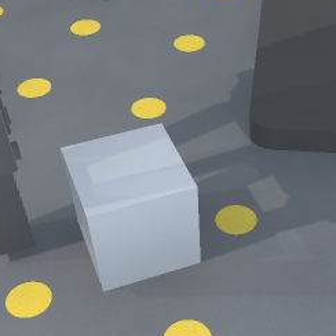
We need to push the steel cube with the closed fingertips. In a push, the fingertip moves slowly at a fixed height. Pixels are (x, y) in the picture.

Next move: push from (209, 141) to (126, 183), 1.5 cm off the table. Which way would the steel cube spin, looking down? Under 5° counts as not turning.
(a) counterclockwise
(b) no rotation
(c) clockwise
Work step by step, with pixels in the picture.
In the picture, it goes mostly left.
The center of mass is at (132, 206).
The push's line passes above the center of mass.
Pushing left, above the center of mass, turns it counterclockwise.
Answer: a
